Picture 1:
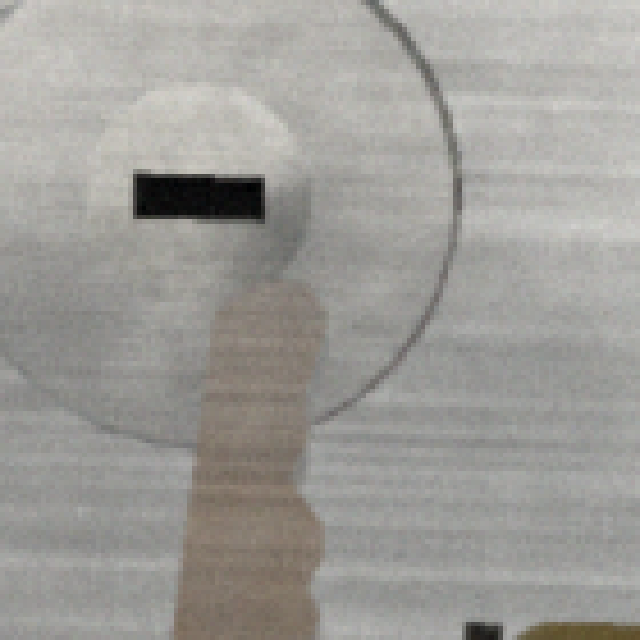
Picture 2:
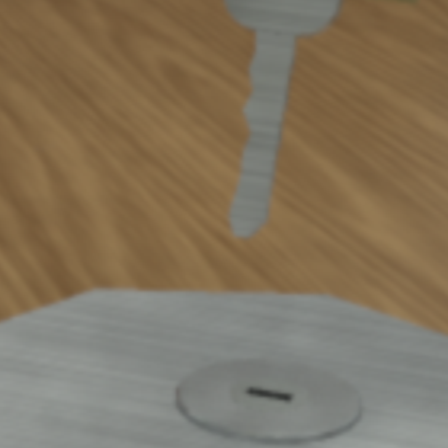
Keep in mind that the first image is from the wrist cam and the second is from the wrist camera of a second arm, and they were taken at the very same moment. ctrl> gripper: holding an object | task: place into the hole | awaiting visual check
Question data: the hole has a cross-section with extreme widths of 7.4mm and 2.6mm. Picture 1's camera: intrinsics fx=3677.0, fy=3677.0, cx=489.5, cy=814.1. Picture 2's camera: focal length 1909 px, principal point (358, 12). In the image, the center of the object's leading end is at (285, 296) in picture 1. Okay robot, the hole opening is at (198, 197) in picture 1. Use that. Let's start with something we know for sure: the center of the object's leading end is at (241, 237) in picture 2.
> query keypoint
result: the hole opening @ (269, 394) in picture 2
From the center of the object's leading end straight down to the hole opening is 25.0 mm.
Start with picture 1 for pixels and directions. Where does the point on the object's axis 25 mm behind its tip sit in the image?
(252, 616)
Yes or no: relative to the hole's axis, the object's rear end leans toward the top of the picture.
No
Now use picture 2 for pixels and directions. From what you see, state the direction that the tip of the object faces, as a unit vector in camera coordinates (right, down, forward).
[-0.16, 0.97, -0.16]
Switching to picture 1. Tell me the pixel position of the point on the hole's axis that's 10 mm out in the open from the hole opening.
(182, 233)
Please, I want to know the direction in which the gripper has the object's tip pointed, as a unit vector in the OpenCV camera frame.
[0.02, -0.67, 0.74]
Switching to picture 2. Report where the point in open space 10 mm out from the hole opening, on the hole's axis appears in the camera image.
(274, 334)
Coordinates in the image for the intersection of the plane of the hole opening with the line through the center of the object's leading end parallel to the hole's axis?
(230, 388)
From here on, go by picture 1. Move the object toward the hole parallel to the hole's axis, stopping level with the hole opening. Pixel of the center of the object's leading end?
(313, 198)
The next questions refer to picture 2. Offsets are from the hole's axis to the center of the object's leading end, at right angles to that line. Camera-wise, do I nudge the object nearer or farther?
nearer
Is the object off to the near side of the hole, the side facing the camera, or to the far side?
far
